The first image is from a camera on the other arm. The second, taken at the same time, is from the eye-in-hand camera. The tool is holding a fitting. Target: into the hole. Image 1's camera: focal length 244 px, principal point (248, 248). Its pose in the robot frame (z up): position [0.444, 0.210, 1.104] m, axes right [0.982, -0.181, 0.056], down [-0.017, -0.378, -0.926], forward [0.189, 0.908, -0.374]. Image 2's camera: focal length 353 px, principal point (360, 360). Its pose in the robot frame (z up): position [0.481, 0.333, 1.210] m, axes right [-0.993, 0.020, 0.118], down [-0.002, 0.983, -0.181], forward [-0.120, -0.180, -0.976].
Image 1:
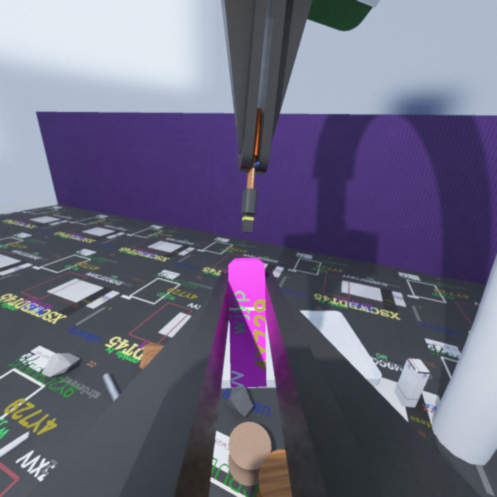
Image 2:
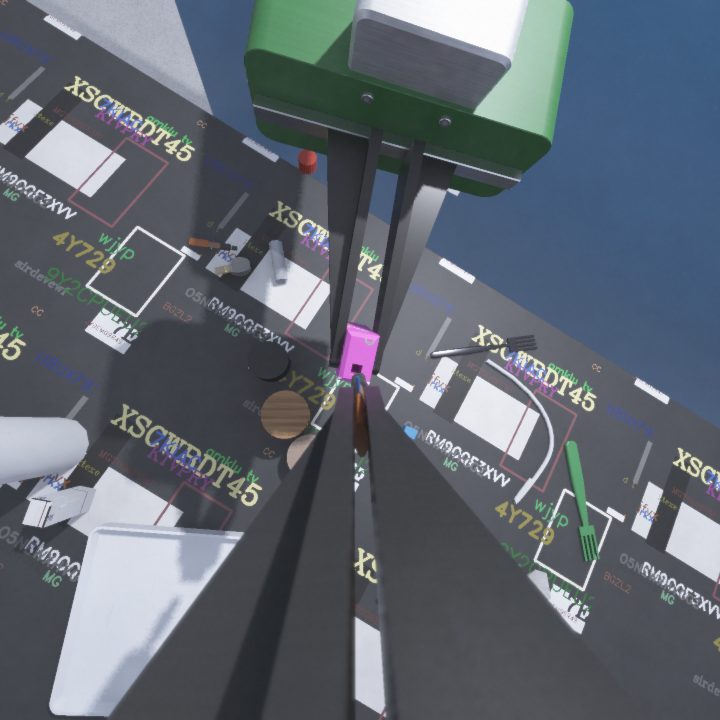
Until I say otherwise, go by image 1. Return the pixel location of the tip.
(246, 232)

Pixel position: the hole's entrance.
(246, 258)

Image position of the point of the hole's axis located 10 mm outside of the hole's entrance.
(246, 236)

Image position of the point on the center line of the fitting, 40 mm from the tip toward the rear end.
(253, 147)

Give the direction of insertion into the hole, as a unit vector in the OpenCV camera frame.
[0.02, 1.00, 0.00]

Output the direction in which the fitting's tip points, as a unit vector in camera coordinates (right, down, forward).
[-0.08, 1.00, -0.04]

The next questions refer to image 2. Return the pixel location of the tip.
(358, 377)

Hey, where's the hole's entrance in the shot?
(356, 369)

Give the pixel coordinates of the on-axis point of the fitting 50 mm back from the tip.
(360, 430)

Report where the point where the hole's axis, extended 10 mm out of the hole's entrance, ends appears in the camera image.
(359, 375)

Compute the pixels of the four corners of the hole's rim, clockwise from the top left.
(352, 363), (362, 365), (360, 375), (350, 373)

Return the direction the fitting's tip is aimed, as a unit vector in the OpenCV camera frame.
[-0.01, -0.23, 0.97]

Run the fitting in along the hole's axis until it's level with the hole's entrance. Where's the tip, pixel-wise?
(355, 370)

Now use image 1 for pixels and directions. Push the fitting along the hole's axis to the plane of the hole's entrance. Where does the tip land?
(247, 258)

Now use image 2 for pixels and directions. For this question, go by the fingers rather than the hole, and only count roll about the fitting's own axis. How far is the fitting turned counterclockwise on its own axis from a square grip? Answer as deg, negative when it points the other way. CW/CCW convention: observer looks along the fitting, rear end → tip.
+2

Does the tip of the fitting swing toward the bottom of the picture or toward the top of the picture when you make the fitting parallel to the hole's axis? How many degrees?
down, 1 degree

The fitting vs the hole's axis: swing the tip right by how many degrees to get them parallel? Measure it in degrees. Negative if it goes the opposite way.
-6

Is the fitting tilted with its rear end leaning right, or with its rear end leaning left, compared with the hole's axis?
left
